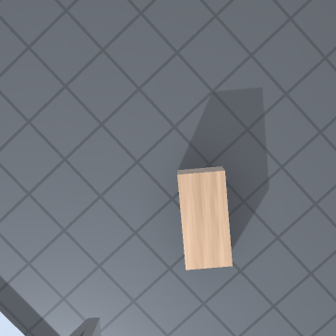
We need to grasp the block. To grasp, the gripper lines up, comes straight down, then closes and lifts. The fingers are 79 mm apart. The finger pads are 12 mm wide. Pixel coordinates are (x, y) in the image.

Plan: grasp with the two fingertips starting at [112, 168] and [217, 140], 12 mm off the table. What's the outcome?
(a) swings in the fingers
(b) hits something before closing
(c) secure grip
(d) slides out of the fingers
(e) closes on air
e
